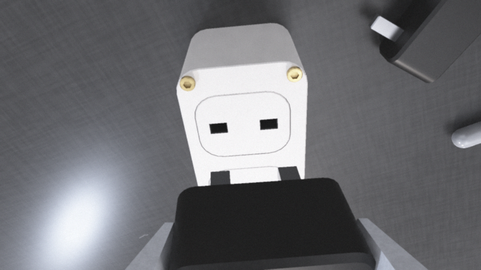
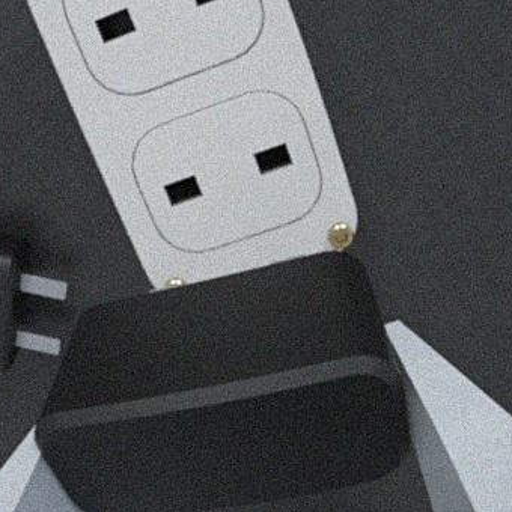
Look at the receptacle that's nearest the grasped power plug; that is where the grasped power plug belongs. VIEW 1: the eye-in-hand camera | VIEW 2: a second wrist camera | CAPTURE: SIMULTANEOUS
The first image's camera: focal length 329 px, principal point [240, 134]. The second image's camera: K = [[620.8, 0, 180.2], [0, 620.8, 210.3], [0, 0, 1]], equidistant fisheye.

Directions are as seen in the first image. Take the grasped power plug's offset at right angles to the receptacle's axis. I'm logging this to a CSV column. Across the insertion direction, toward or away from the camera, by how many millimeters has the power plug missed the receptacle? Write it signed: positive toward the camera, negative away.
7
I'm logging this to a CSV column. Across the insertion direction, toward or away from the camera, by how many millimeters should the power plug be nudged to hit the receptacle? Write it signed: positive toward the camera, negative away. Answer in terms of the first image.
-7
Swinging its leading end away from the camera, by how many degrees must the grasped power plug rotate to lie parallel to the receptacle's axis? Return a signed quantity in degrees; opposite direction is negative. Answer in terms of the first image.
-2.9
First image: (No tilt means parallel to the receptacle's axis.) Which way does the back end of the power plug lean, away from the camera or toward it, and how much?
Toward the camera, 2.9 degrees.
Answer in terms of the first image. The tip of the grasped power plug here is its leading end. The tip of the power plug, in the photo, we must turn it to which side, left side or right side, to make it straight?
right
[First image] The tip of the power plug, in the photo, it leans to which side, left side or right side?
left
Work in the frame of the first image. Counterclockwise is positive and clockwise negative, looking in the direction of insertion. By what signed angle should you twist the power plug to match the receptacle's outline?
+3.6°
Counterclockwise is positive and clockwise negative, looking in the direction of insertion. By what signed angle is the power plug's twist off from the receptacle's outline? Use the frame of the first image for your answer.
-3.6°
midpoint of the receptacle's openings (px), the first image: [243, 126]
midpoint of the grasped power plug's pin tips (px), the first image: [253, 172]
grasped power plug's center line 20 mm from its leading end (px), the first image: [260, 218]
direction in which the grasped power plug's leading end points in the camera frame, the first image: [-0.07, -0.54, 0.84]
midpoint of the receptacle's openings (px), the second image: [227, 175]
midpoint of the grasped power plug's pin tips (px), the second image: [229, 280]
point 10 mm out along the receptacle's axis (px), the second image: [228, 189]
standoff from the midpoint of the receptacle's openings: 38 mm
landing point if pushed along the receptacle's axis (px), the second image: [225, 206]
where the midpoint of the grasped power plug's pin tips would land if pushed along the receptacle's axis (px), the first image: [249, 112]
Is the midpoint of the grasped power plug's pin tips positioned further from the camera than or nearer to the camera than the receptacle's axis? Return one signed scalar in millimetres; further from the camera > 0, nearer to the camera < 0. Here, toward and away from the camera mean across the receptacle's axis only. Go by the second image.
+8
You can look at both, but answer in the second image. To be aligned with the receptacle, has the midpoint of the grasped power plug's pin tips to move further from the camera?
no
